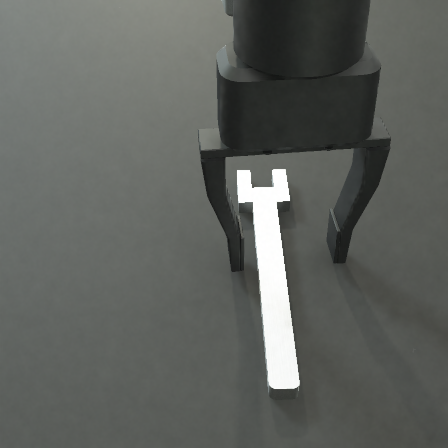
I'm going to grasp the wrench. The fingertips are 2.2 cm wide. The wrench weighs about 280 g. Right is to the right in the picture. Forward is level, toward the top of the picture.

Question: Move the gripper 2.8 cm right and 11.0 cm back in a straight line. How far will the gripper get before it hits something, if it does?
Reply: About 4.2 cm
